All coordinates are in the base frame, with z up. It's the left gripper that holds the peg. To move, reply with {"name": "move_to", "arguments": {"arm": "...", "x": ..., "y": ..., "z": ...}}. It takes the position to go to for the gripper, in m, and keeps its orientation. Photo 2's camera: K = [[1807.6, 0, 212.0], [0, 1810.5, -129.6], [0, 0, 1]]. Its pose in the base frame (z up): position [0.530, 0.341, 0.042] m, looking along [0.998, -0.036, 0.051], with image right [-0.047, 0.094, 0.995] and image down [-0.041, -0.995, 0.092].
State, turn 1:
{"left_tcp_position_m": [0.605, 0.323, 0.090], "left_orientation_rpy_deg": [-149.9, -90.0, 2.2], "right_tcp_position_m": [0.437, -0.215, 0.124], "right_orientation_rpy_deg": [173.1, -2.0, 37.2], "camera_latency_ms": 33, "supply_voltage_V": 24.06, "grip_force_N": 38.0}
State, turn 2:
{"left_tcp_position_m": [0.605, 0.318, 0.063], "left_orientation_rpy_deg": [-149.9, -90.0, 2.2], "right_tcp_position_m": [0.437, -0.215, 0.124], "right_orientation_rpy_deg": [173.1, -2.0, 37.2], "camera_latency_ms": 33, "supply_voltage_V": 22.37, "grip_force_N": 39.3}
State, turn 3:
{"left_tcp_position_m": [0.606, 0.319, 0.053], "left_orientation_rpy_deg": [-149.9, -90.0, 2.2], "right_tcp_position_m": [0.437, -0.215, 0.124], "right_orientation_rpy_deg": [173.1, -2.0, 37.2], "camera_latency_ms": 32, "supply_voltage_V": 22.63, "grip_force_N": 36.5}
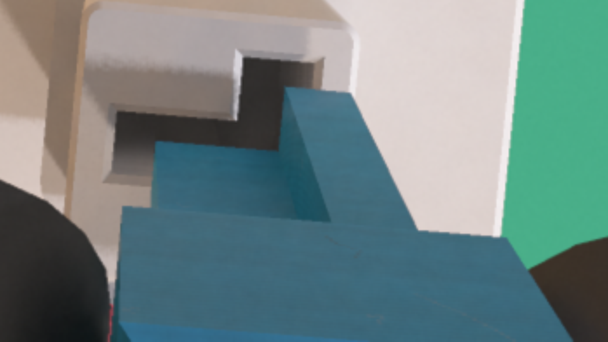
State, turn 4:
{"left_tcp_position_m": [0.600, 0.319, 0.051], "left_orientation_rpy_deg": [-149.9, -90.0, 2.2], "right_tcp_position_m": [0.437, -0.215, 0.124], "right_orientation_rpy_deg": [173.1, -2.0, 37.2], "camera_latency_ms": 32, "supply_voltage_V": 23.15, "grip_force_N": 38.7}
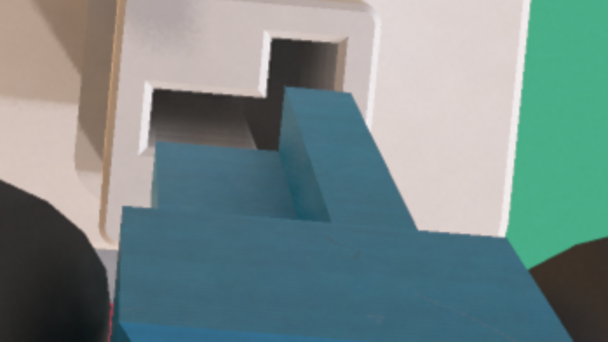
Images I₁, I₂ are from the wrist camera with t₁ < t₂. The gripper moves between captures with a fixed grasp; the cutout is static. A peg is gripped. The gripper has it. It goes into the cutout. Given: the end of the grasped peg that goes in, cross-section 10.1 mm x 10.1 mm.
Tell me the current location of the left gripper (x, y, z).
[0.600, 0.319, 0.051]
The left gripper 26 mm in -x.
{"name": "move_to", "arguments": {"arm": "left", "x": 0.574, "y": 0.319, "z": 0.051}}
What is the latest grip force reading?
38.7 N
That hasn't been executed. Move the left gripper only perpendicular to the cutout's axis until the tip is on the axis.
{"name": "move_to", "arguments": {"arm": "left", "x": 0.600, "y": 0.320, "z": 0.051}}
